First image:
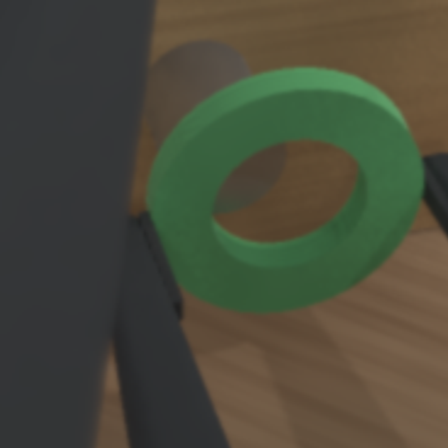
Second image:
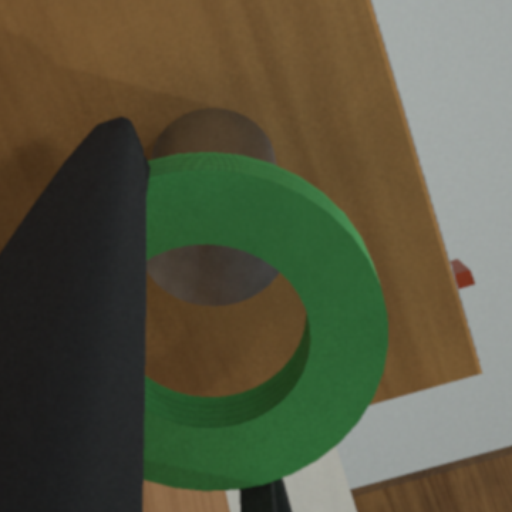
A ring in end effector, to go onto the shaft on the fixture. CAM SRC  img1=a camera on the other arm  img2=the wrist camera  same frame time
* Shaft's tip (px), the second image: (213,241)
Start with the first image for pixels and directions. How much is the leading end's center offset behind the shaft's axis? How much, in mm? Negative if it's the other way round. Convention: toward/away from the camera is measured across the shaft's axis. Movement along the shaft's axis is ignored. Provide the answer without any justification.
8
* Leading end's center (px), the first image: (282,181)
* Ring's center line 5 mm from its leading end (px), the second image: (207,330)
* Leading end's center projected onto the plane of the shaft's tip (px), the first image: (279,174)
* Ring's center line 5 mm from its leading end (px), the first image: (288,197)
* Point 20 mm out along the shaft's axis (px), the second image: (214,322)
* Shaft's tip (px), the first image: (229,164)
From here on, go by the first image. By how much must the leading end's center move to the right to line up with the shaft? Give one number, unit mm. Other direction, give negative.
-8
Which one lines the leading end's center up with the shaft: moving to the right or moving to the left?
Left
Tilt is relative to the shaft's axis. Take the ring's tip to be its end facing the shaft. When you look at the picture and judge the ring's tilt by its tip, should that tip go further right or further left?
The tip should go further left.
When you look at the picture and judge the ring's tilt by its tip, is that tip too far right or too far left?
The tip is too far right.
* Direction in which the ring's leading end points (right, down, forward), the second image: [0.03, -0.24, 0.97]
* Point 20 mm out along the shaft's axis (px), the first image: (258,230)
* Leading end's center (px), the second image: (208,312)
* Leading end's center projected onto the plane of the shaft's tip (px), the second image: (208,303)
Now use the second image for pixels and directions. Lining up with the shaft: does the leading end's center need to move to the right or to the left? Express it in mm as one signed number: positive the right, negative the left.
1
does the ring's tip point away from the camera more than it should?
yes
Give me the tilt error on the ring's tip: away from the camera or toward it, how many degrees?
Away from the camera, 4°
